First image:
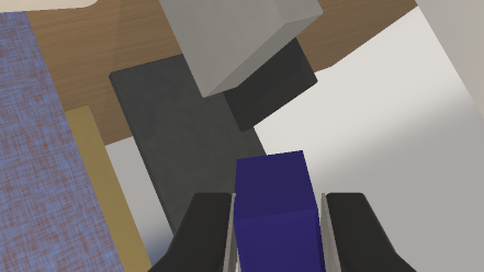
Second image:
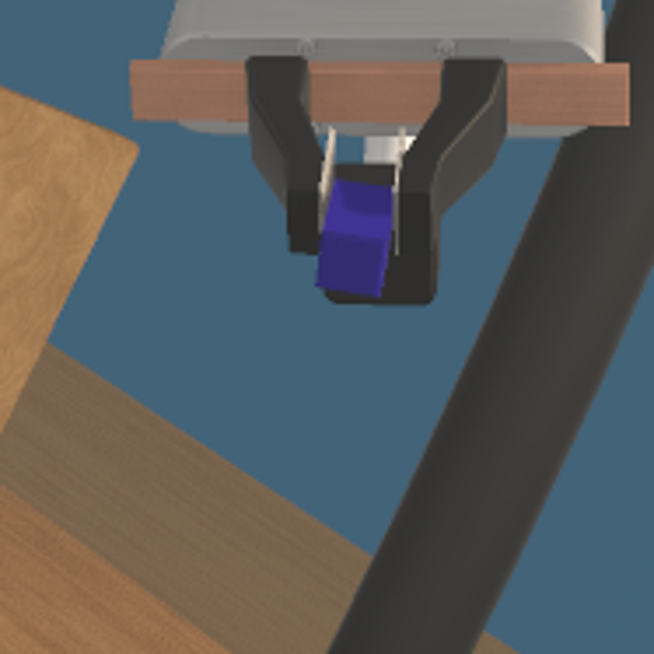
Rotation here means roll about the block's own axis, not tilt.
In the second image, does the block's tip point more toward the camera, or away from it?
Toward

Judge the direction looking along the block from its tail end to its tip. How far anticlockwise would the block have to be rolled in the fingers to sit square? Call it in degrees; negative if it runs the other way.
-7.7

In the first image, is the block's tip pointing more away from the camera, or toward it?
Away

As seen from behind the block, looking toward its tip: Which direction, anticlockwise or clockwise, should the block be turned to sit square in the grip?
Clockwise
